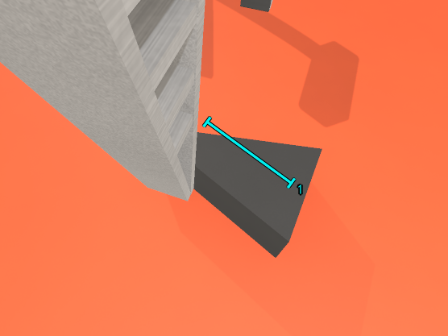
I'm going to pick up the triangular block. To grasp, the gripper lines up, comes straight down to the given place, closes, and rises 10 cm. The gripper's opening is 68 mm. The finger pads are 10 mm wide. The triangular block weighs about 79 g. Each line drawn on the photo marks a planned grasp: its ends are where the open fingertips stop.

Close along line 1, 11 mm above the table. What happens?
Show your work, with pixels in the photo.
Open fingertips: (207, 121) and (291, 183)
Way in: a finger hits the triangular block at (295, 172).
Answer: A finger hits the triangular block on the way in.
